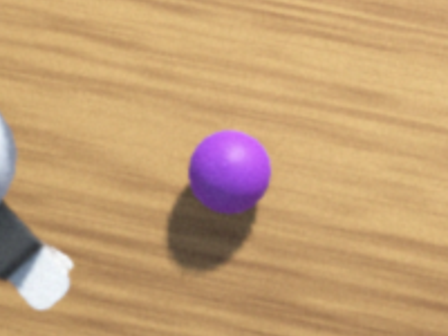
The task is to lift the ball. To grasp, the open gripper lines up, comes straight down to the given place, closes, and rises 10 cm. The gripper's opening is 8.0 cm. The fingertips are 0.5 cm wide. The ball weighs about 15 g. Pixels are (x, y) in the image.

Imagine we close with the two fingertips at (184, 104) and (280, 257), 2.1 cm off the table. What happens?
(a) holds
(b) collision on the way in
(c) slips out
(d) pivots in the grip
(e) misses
a
